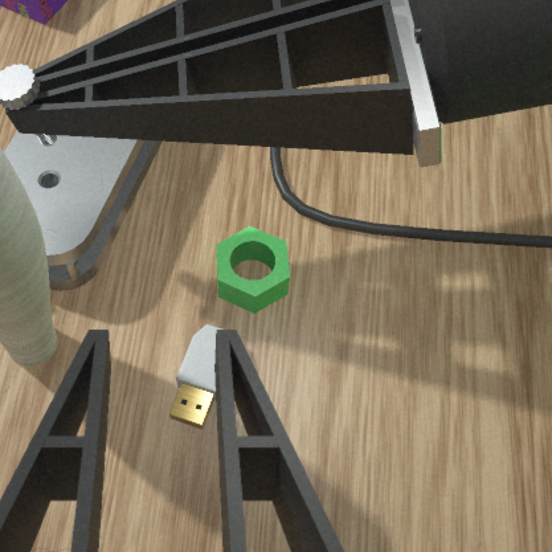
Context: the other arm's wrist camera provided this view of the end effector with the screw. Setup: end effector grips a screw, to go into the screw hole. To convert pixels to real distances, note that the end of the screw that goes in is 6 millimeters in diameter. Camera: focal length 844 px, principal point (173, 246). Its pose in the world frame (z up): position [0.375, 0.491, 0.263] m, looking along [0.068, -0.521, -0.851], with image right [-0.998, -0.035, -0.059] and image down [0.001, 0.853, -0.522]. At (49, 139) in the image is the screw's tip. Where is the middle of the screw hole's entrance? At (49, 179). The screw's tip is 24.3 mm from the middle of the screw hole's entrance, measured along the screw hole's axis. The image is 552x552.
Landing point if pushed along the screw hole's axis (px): (61, 181)
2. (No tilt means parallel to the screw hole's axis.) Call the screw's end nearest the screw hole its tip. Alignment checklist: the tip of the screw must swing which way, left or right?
left
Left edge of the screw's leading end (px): (41, 142)
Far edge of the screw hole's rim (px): (47, 172)
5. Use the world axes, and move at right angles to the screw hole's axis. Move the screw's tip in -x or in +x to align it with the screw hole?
+x
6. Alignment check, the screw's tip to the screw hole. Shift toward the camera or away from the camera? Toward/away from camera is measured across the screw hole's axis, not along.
Away
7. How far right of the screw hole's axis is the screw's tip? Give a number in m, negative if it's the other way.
0.0041
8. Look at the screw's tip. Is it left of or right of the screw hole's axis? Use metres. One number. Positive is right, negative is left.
0.0041
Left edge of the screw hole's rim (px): (40, 181)
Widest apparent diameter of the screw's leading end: 17 px
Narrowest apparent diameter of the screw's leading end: 13 px
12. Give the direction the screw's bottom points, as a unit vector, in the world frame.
[-0.18, -0.06, -0.98]
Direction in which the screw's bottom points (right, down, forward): [0.23, 0.46, 0.86]
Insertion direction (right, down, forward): [0.06, 0.52, 0.85]
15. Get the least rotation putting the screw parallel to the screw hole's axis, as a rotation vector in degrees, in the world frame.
[3, -10, 0]
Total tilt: 11 degrees
